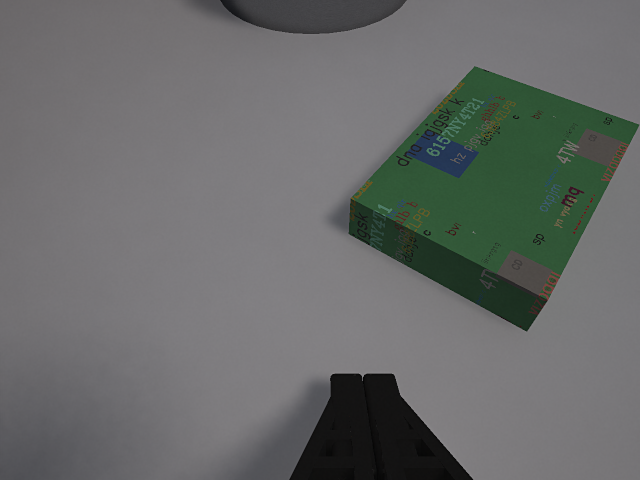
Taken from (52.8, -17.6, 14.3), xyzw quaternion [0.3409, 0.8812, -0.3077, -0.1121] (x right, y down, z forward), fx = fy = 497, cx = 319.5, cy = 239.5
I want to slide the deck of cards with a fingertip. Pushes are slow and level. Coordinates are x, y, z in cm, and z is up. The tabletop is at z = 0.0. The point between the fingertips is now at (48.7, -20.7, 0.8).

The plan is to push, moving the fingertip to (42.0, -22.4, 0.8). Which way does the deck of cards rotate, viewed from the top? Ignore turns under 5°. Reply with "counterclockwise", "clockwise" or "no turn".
no turn

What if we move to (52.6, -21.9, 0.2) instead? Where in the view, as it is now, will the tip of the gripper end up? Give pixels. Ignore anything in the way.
(221, 472)

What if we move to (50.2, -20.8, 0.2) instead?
(317, 437)
